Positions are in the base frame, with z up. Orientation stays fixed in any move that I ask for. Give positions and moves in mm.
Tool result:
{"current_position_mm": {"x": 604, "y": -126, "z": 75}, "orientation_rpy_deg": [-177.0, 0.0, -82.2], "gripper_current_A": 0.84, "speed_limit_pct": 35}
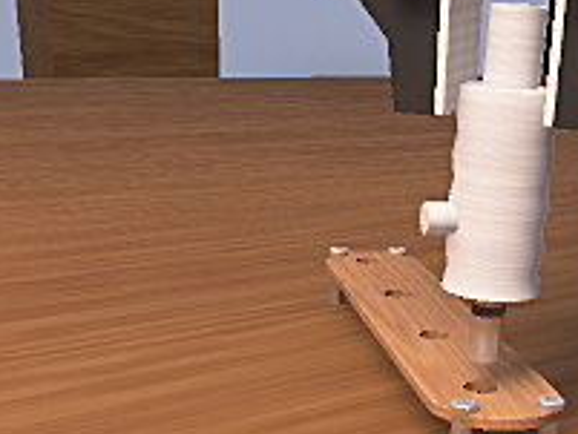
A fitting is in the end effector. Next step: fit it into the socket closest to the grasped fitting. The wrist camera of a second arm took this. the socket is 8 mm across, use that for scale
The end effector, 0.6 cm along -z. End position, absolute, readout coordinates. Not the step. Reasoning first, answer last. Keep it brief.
Now at {"x": 604, "y": -126, "z": 75}
Move by {"x": 0, "y": 0, "z": -6}
x: 604 + 0 = 604
y: -126 + 0 = -126
z: 75 - 6 = 69
So: {"x": 604, "y": -126, "z": 69}
